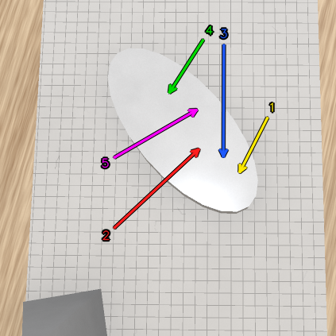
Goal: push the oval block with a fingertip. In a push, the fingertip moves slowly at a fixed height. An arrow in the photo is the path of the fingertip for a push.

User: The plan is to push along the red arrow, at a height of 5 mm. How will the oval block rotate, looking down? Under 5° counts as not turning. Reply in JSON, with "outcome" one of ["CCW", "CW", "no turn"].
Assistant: {"outcome": "CCW"}
